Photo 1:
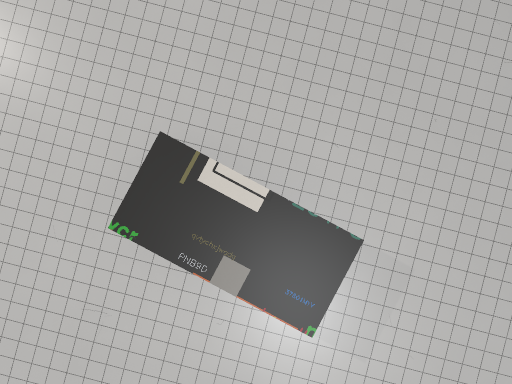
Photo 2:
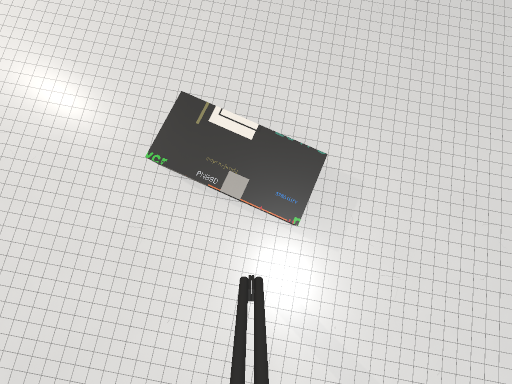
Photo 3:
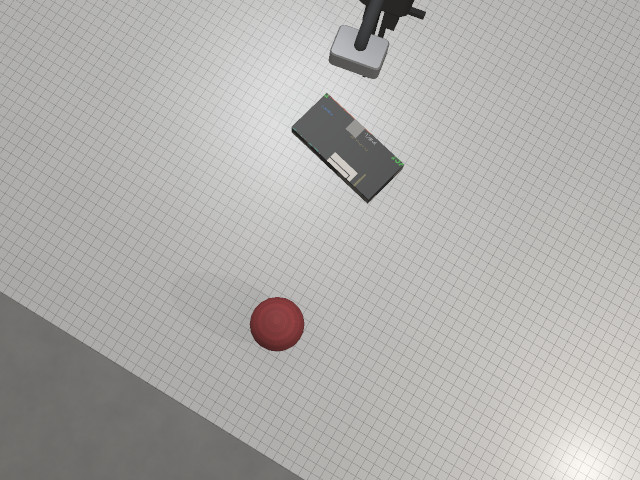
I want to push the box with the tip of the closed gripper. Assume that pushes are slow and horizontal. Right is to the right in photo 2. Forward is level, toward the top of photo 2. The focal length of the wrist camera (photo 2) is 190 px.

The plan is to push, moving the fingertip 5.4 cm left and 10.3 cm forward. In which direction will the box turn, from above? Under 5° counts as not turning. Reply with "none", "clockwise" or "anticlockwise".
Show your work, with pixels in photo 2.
The push goes from (251, 280) to (188, 154).
In photo 2, it goes mostly up.
The center of mass is at (238, 159).
The push's line passes left of the center of mass.
Pushing up, left of the center of mass, turns it clockwise.
Answer: clockwise

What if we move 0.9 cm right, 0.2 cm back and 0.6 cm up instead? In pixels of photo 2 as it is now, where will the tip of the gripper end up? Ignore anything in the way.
(263, 284)
